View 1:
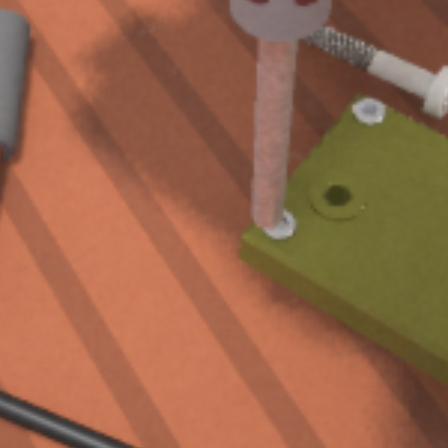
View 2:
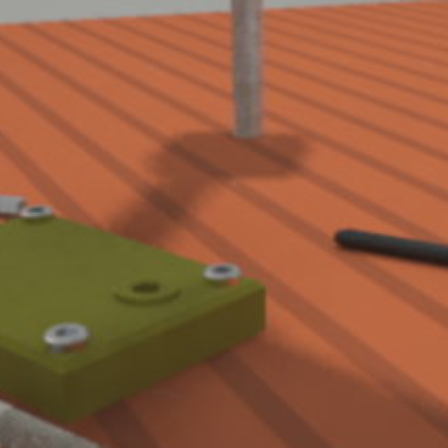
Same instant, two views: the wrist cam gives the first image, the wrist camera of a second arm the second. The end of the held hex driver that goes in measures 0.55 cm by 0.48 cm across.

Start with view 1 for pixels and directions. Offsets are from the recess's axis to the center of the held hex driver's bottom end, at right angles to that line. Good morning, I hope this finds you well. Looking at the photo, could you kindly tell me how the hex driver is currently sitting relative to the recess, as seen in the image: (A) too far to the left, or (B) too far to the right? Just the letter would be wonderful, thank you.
A
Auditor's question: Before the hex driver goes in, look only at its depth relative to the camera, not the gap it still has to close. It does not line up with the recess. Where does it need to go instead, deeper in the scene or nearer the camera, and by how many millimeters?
Deeper in the scene, 22 mm
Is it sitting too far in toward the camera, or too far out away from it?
Too far in toward the camera
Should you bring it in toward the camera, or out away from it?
Out away from it
